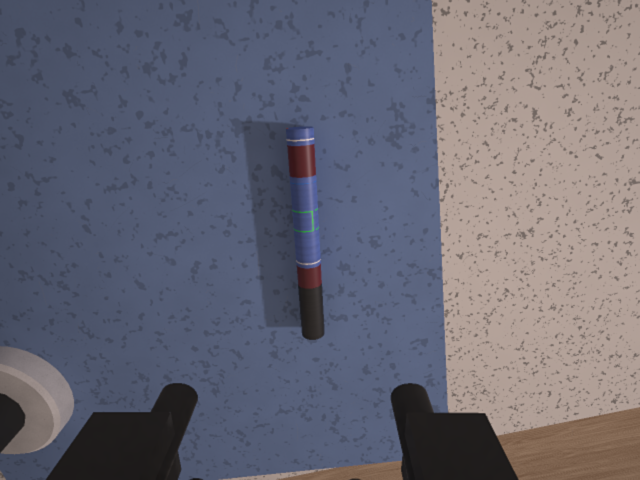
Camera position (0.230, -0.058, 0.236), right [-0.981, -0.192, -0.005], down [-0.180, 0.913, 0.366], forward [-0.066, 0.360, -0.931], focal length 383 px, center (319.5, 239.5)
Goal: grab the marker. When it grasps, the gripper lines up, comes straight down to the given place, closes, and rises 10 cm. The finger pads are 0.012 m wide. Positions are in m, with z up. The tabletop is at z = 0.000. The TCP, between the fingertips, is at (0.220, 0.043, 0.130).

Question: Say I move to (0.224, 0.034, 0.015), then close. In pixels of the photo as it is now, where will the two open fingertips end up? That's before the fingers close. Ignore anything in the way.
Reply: (249, 247) and (357, 247)

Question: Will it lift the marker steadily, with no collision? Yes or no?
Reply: No

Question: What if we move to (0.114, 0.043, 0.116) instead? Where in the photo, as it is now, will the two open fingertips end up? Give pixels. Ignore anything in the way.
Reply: (471, 410) and (639, 411)
